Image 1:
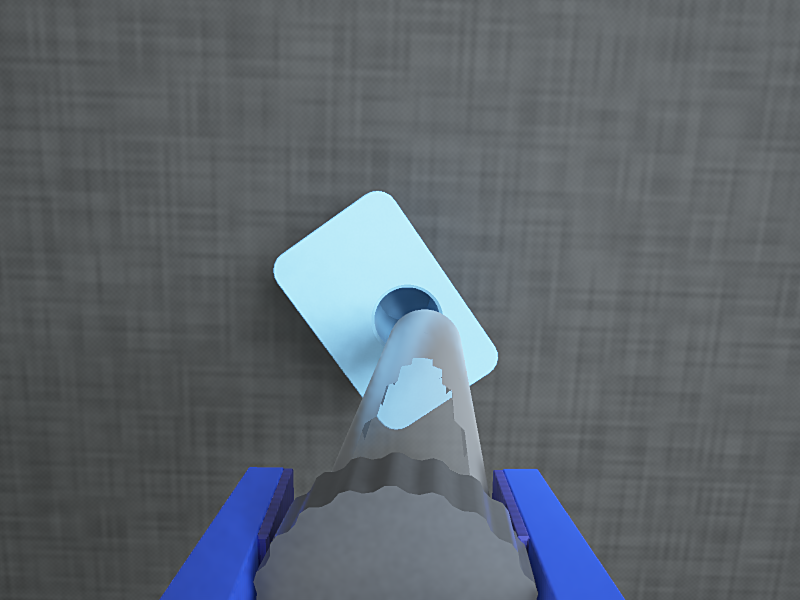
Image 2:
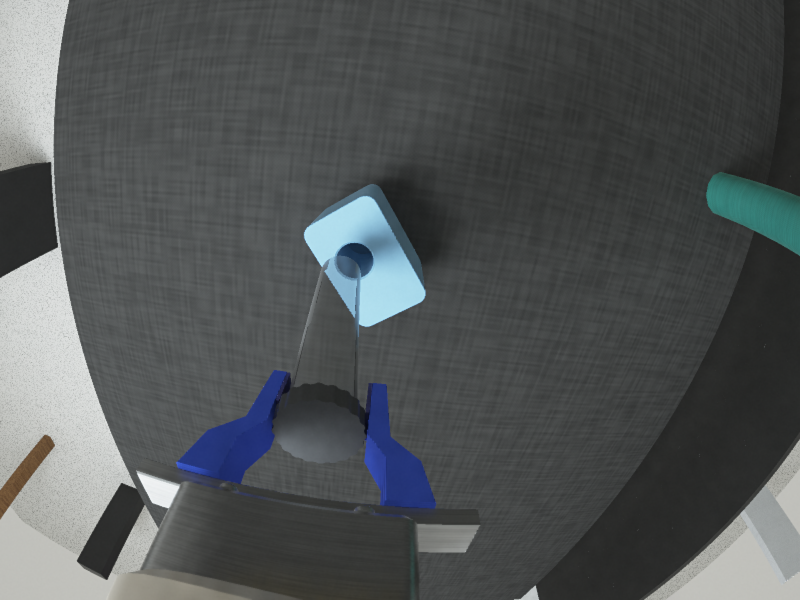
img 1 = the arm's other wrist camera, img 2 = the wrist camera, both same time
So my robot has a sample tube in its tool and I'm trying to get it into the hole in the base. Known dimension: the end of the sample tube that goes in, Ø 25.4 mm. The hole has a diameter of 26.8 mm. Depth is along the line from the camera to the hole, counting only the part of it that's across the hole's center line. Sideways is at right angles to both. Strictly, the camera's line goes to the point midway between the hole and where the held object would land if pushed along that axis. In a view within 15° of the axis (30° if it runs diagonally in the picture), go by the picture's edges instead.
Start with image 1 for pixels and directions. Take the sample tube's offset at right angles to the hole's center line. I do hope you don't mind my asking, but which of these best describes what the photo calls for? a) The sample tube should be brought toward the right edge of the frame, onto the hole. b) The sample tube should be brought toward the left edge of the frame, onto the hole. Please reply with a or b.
b
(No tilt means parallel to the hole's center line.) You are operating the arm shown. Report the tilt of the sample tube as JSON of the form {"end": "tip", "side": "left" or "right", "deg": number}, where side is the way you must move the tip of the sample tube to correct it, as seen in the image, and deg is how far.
{"end": "tip", "side": "left", "deg": 5}
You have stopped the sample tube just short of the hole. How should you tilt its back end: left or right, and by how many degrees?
Right, 5°
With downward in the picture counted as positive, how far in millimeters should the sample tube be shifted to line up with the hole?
-1.7 mm
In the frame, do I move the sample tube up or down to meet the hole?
up
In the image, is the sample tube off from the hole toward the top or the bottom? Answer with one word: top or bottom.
bottom
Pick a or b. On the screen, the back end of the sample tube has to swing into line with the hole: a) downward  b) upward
a
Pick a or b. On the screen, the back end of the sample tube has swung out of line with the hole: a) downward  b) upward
b
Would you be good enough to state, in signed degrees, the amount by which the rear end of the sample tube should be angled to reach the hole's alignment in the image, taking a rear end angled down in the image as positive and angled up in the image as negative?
+2°
